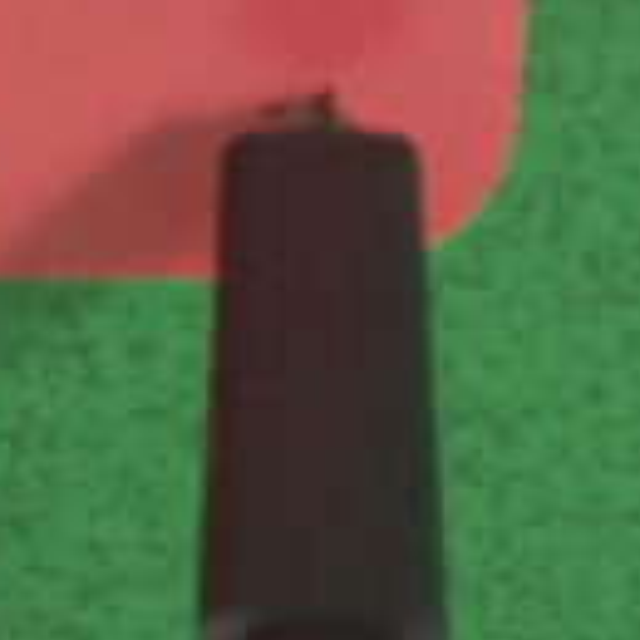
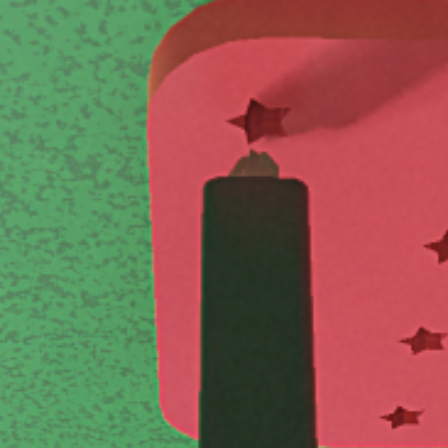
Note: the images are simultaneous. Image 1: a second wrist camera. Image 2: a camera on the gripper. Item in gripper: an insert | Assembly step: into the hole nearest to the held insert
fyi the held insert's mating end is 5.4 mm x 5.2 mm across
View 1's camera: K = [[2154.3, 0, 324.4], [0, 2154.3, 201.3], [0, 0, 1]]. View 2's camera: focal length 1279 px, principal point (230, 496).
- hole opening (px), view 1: (311, 132)
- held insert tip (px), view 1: (320, 114)
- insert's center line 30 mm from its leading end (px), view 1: (321, 541)
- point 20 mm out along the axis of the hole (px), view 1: (309, 387)
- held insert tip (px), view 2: (254, 157)
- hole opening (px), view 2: (260, 122)
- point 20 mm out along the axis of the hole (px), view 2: (263, 287)
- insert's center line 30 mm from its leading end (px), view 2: (257, 415)
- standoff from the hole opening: 2.1 mm
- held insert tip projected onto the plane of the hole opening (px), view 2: (254, 141)
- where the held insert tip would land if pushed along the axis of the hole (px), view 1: (320, 91)
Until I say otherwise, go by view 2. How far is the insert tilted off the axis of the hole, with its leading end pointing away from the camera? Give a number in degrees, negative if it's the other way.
0.4
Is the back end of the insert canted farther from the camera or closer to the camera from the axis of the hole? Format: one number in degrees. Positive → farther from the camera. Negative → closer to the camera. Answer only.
-0.4
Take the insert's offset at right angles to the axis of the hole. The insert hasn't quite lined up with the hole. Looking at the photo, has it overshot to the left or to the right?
It has overshot to the left.
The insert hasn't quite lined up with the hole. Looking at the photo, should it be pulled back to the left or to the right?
It should be pulled back to the right.
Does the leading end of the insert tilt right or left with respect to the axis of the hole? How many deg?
right, 0.2 deg
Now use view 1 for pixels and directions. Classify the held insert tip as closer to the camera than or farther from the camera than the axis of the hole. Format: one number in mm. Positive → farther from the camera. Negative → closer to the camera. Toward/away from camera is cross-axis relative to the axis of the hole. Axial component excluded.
-2.9
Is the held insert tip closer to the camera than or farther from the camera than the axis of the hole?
closer
